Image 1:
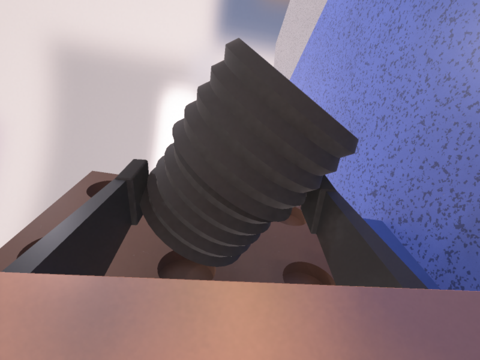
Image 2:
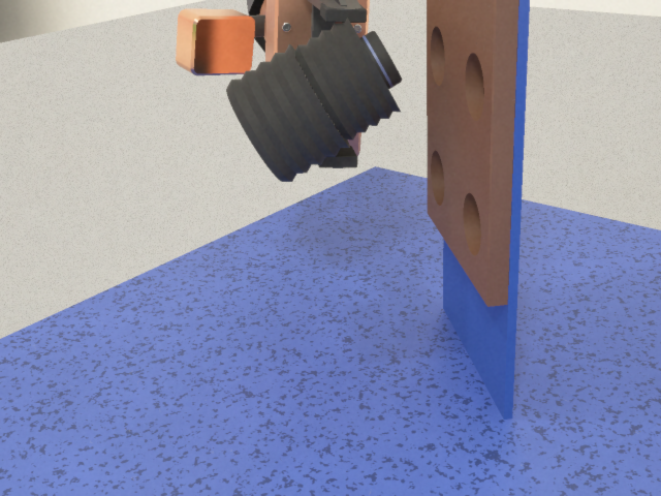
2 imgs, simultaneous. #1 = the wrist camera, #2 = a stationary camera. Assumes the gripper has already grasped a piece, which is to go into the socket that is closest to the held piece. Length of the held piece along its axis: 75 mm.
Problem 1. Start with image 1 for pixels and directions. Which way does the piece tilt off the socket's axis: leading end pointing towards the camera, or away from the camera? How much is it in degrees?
away, 5°

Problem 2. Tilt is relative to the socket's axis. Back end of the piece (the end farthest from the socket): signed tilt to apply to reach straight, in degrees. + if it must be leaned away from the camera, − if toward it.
5°

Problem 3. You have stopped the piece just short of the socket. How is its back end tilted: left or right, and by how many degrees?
Right, 27°

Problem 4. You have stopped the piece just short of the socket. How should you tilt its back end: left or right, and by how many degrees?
Left, 27°

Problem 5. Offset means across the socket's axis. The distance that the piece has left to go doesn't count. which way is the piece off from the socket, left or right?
left
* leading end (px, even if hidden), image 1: [186, 226]
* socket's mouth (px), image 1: [187, 267]
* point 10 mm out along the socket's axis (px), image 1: [188, 251]
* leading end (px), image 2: [388, 55]
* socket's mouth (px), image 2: [437, 56]
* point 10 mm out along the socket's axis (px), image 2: [417, 57]
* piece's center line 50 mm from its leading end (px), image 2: [299, 108]
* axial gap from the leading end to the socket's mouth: 24 mm
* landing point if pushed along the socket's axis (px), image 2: [437, 51]
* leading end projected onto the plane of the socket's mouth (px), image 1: [182, 266]
